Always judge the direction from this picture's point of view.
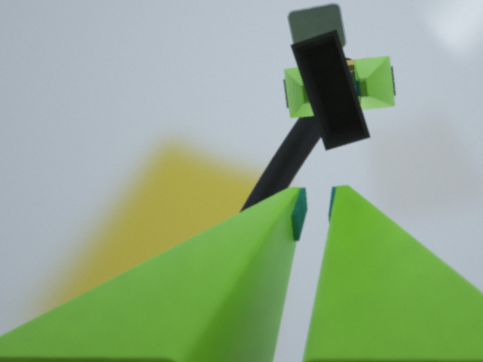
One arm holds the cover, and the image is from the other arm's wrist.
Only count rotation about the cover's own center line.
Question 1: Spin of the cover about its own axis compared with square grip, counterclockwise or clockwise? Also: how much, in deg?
counterclockwise, 10.9 degrees
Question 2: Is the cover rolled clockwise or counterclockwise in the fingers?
counterclockwise
